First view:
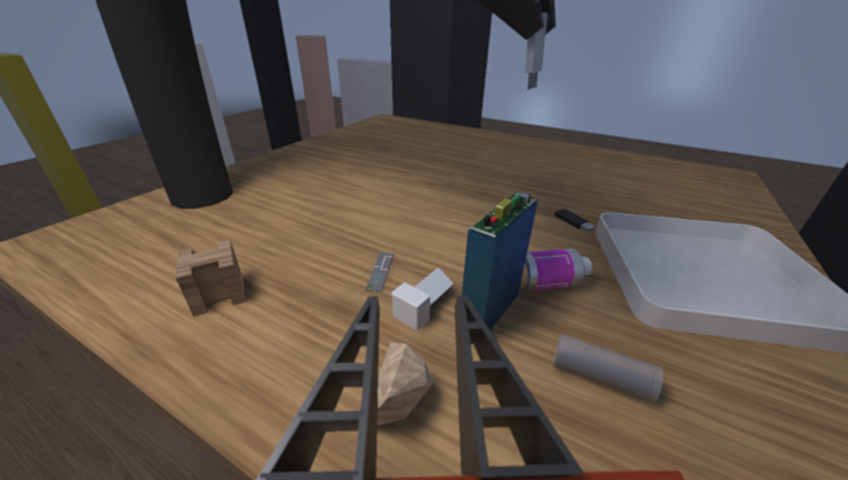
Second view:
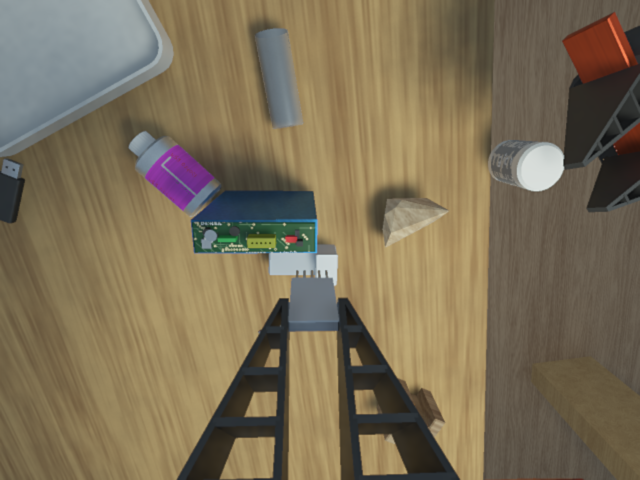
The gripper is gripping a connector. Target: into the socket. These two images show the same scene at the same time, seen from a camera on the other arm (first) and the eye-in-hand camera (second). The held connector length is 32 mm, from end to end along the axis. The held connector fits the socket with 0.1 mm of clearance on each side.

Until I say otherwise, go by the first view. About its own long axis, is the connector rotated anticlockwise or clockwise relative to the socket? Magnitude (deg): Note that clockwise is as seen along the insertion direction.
0 degrees

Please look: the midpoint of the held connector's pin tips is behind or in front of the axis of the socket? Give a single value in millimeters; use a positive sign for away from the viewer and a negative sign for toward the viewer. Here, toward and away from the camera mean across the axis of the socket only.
-31

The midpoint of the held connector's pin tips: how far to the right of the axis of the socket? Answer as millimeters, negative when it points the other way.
5

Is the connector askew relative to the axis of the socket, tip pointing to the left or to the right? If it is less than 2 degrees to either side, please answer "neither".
Right

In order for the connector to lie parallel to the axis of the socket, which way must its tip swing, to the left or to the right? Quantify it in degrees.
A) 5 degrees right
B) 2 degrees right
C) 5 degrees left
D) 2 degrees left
C
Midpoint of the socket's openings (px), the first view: (504, 202)
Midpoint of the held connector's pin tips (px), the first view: (532, 88)
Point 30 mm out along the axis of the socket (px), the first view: (510, 162)
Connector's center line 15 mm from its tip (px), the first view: (535, 55)
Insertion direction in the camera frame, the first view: [-0.02, 0.85, 0.53]
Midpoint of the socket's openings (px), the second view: (261, 243)
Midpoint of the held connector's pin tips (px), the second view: (311, 271)
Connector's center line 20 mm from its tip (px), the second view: (312, 301)
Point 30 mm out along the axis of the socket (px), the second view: (254, 262)
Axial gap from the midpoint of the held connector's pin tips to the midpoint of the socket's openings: 81 mm
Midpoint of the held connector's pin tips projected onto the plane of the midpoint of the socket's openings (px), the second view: (309, 215)
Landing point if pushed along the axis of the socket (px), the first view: (508, 225)
